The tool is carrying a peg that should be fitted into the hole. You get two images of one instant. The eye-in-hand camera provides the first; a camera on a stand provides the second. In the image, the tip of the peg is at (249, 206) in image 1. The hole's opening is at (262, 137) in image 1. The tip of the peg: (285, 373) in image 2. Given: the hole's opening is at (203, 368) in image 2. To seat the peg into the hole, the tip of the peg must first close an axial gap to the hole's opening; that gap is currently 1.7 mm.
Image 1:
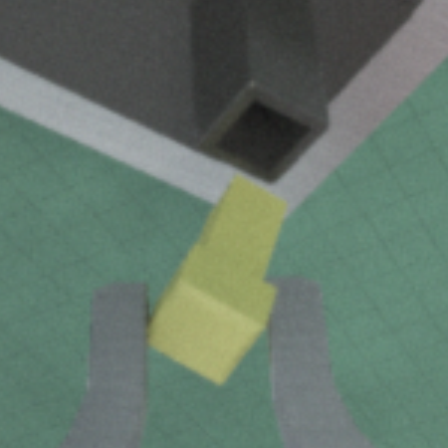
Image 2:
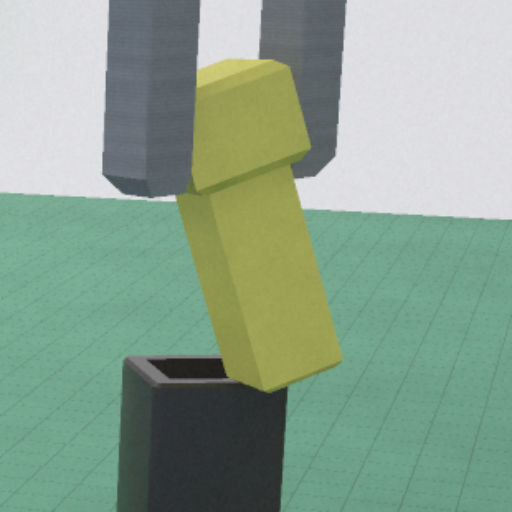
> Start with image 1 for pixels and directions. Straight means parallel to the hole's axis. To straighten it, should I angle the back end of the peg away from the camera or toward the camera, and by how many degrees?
Away from the camera, 12 degrees
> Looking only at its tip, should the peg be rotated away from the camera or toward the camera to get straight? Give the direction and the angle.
Toward the camera, 12°
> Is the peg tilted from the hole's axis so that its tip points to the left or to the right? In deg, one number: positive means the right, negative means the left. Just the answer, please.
14
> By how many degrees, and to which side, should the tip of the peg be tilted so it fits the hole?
14° to the left
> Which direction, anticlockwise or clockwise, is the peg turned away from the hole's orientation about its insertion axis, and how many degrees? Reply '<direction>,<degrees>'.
anticlockwise,8
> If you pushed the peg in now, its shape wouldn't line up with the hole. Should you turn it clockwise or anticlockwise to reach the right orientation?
Turn it clockwise.
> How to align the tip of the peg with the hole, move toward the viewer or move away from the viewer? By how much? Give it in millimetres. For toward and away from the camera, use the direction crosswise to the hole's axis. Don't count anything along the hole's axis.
11.7 mm toward
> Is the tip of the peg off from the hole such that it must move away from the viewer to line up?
no
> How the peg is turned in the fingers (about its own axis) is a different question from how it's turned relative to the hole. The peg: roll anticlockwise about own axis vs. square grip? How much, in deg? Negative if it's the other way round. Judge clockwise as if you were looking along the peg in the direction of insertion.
-29
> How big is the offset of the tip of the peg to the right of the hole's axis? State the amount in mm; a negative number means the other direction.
-2.8
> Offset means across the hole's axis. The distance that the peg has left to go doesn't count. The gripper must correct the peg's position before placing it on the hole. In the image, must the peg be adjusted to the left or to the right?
To the right
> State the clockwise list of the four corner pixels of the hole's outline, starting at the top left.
(254, 99), (312, 128), (270, 173), (213, 146)
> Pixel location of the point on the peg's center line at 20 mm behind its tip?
(219, 285)
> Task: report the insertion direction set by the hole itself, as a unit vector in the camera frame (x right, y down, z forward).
[0.00, -0.73, 0.68]
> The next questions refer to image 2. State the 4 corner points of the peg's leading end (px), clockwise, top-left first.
(235, 380), (301, 354), (336, 366), (268, 393)
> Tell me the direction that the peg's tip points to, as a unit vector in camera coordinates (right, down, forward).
[0.32, 0.92, 0.23]
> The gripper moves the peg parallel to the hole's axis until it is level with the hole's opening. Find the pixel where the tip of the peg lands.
(284, 390)
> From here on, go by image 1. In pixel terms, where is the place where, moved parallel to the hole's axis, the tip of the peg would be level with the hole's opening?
(248, 198)
